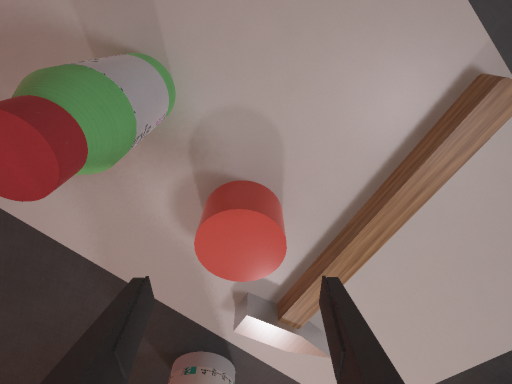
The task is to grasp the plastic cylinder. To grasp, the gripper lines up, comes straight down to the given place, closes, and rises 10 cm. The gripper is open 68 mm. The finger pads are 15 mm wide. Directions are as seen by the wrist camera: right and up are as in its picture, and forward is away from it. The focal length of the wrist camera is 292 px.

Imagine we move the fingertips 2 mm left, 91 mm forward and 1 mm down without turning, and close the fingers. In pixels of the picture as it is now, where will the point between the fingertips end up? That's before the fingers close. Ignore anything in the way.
(242, 248)

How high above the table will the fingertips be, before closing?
17 mm

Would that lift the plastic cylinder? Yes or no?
Yes
